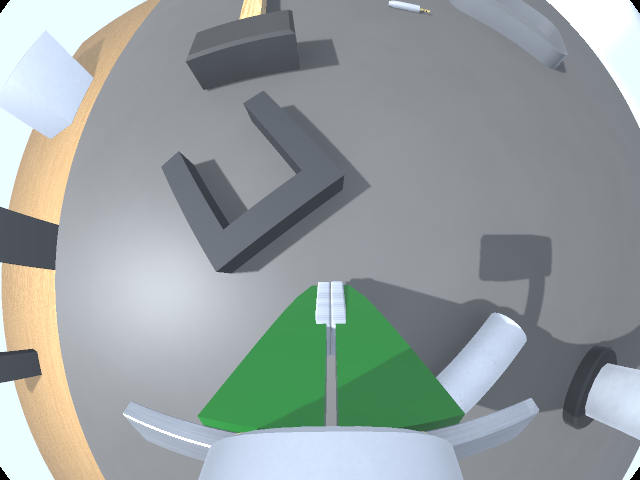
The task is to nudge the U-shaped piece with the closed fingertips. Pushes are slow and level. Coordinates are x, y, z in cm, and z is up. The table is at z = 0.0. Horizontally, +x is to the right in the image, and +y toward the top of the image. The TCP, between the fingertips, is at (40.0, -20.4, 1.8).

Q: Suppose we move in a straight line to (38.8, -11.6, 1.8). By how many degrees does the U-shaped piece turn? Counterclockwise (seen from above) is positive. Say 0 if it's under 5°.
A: 31

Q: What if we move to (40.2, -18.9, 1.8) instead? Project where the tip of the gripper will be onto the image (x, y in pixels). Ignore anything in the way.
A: (333, 266)
